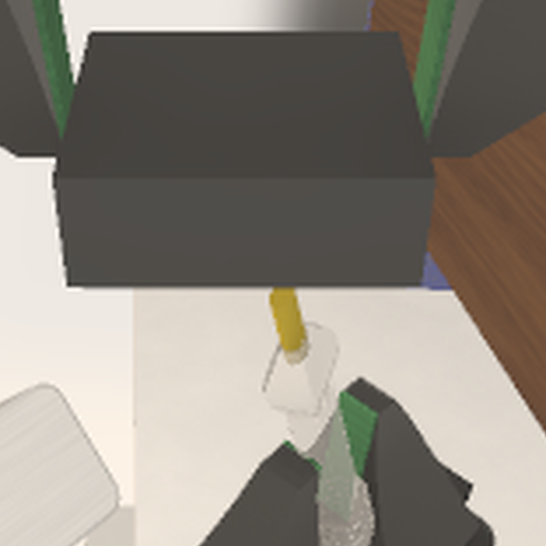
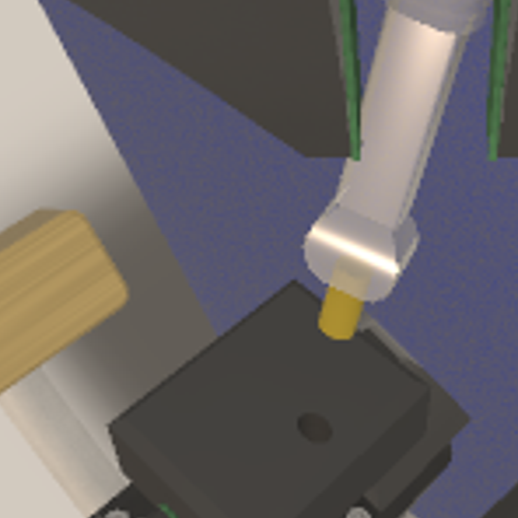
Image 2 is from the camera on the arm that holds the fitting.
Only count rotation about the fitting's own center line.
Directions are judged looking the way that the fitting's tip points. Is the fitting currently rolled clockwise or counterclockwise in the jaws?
clockwise
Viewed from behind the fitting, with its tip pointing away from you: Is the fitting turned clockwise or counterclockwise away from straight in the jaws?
clockwise
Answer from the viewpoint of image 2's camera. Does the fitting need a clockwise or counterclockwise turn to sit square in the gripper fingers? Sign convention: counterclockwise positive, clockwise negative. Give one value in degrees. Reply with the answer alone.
20
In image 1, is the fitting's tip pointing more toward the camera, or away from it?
toward
